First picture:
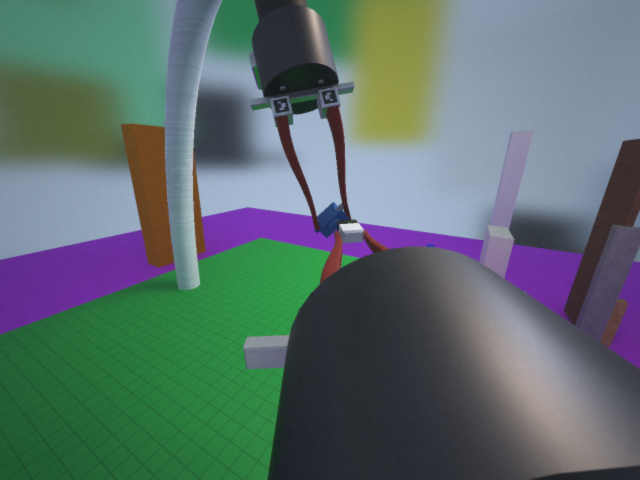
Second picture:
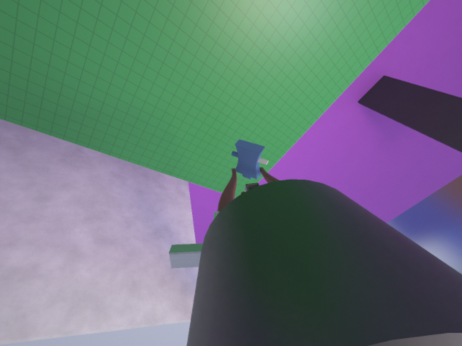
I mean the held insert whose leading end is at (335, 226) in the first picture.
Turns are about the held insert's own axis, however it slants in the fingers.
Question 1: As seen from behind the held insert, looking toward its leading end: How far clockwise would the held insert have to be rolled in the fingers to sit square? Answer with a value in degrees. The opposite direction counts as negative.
-31
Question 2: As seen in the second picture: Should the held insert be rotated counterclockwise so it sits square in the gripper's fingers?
yes
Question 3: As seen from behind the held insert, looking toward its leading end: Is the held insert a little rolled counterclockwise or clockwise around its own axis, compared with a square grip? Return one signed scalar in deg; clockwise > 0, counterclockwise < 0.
31
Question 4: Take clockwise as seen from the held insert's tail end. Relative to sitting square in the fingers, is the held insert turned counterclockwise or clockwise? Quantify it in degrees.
31° clockwise
